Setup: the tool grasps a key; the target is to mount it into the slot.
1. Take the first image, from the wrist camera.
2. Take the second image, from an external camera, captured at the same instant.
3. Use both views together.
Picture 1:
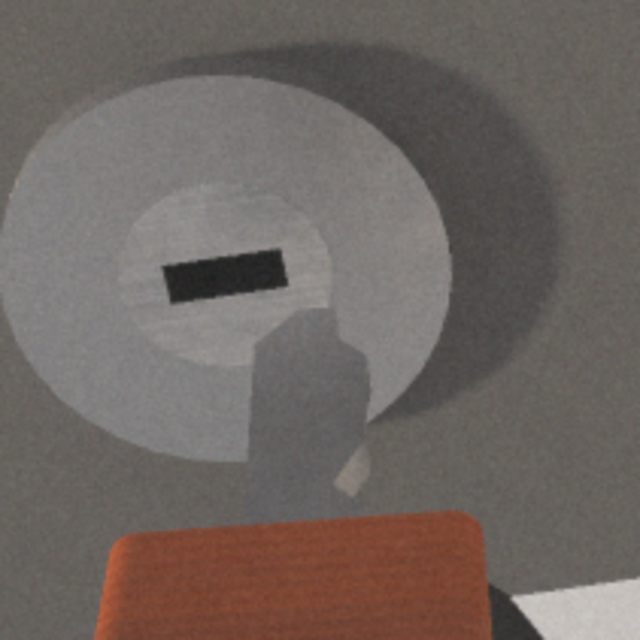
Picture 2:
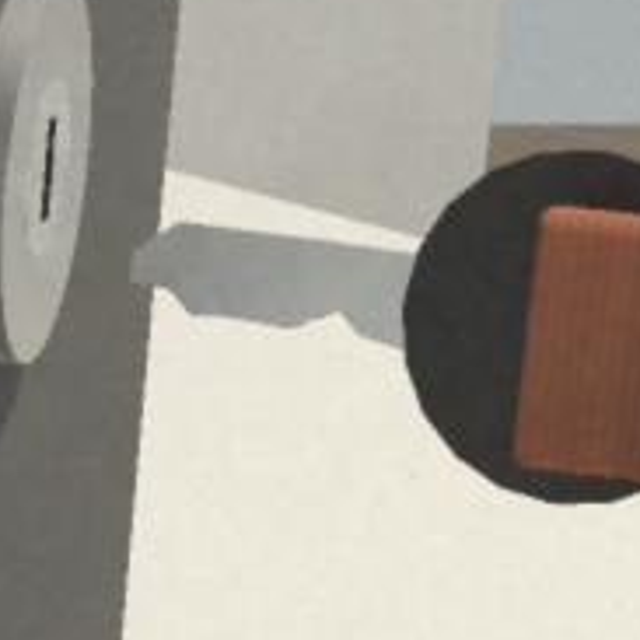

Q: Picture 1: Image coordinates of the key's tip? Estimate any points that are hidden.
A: (319, 325)

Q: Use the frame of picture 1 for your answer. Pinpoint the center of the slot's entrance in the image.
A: (225, 275)

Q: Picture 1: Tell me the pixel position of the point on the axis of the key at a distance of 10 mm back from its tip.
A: (316, 438)

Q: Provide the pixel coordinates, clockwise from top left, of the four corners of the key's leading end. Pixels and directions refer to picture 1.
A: (298, 309), (335, 306), (339, 341), (303, 343)

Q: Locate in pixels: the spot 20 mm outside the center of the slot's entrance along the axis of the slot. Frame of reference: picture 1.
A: (199, 468)

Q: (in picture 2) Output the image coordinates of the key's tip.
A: (136, 265)

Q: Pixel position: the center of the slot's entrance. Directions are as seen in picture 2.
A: (48, 169)

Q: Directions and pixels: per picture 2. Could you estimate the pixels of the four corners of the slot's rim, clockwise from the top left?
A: (48, 119), (56, 115), (47, 218), (39, 223)

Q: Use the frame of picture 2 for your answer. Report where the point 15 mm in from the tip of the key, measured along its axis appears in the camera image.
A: (340, 293)

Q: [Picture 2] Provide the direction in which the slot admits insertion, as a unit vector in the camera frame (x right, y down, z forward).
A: [-0.99, -0.12, 0.05]

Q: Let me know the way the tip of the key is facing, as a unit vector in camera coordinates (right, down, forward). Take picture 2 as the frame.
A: [-0.98, -0.13, 0.16]

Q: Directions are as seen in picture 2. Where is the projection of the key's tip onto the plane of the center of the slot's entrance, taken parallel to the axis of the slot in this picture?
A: (40, 254)

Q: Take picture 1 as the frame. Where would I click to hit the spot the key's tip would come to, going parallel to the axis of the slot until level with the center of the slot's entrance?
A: (323, 264)

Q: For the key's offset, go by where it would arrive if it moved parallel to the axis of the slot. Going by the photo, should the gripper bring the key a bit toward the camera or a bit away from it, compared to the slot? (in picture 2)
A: A bit toward the camera, 0.7 mm.

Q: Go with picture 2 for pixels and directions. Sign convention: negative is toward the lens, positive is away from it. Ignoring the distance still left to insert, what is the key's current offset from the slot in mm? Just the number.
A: 0.7

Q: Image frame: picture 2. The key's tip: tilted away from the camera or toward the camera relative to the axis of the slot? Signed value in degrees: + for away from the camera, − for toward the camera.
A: 6

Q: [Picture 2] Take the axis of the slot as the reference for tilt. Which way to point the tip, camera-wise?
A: Toward the camera.

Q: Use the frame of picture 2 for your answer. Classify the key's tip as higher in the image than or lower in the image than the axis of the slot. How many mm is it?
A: 6.0 mm lower

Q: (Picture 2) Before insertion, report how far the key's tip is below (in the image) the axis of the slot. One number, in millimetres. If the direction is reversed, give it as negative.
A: 6.0

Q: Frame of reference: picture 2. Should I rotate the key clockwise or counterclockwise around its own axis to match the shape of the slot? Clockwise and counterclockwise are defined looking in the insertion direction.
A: Counterclockwise

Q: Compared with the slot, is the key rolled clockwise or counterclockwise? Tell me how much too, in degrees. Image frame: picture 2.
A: 5° clockwise

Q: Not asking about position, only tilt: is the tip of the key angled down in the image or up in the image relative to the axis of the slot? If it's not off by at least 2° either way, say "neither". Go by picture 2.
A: neither

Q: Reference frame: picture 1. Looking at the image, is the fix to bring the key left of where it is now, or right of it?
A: The fix is to bring it left.

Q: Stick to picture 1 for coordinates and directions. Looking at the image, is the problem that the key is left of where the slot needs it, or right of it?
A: It's right of it.
